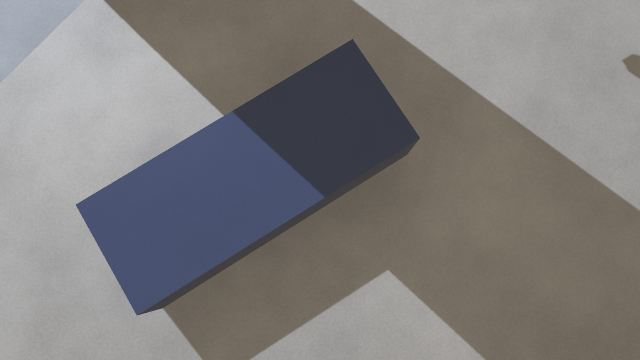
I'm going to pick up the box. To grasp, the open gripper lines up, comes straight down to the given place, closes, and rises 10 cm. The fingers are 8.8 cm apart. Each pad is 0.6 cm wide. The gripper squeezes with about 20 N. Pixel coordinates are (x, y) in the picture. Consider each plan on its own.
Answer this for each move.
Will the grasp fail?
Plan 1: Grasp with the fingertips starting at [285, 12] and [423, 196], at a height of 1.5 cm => No
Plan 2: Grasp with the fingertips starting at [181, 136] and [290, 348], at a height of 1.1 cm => No
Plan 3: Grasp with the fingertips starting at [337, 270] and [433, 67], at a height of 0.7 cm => Yes
